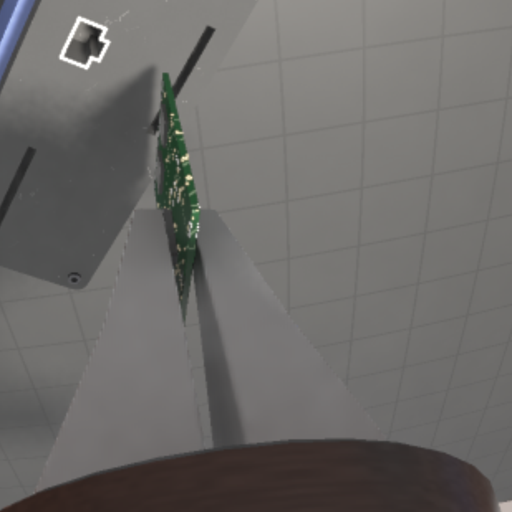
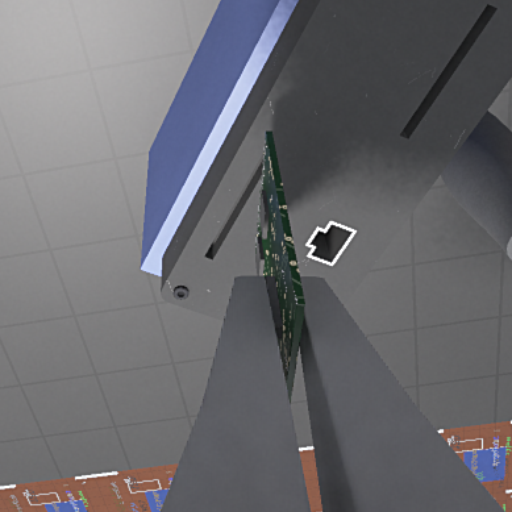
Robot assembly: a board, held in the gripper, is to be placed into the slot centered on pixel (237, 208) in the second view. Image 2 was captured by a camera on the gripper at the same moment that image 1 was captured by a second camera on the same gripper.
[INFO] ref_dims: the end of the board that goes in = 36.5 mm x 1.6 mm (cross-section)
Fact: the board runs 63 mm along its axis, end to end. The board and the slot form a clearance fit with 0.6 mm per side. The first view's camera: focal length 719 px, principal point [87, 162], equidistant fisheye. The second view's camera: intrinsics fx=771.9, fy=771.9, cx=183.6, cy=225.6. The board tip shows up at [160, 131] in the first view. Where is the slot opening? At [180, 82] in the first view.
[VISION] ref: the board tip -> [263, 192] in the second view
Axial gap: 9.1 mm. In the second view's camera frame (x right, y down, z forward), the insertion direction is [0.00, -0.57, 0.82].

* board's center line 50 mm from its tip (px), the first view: [180, 244]
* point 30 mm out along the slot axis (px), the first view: [193, 139]
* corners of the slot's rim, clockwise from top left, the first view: [207, 25], [216, 29], [154, 135], [146, 132]
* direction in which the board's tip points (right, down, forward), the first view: [0.00, -0.53, 0.85]
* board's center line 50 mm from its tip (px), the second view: [283, 329]
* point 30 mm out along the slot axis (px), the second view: [244, 276]
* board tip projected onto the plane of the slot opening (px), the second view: [260, 174]
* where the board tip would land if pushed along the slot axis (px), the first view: [158, 115]
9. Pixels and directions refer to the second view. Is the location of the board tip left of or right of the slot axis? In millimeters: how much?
right, 7.3 mm
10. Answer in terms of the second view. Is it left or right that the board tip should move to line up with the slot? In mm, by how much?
left, 7.3 mm
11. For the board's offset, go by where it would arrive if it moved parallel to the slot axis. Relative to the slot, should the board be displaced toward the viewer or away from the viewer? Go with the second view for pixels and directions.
Away from the viewer
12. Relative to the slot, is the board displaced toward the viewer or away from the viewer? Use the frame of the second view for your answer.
Toward the viewer
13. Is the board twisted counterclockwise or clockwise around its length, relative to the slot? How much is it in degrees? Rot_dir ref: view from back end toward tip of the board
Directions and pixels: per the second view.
counterclockwise, 23 deg
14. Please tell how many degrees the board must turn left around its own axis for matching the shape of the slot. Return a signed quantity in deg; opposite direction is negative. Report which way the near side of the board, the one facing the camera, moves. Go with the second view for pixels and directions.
-23
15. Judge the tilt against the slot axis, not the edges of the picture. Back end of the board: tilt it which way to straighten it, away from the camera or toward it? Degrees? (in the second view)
Toward the camera, 2°
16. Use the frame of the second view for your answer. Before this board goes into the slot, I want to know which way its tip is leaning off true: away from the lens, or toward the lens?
Toward the lens
